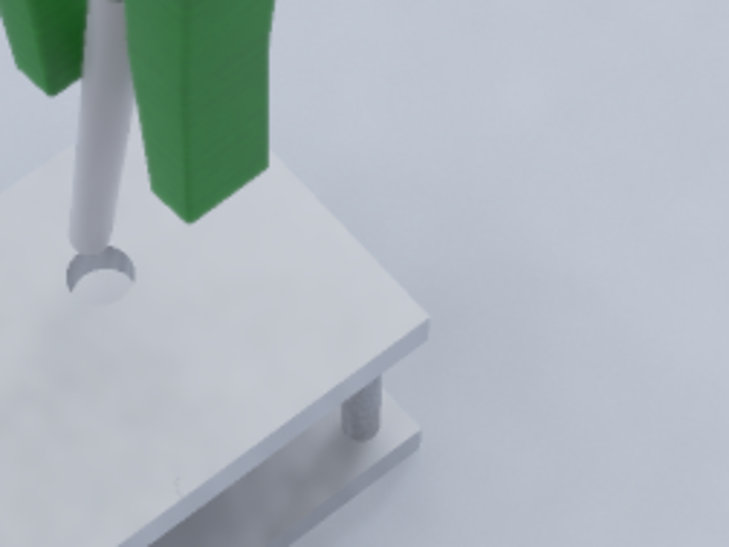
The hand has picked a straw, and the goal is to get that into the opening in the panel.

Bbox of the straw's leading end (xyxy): [67, 212, 111, 255]
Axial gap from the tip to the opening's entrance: 10 mm
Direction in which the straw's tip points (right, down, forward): [-0.10, 0.12, 0.99]

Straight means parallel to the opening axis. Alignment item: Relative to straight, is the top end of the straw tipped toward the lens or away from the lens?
The top end is tipped 19° toward the lens.

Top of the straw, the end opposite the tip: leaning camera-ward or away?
Camera-ward
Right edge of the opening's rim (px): [134, 269]
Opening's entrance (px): [100, 275]
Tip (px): [89, 233]
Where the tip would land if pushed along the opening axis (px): [97, 277]
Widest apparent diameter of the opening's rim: 69 px
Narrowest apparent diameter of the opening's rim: 60 px
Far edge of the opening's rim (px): [95, 245]
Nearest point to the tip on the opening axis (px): [92, 231]
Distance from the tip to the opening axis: 0 mm
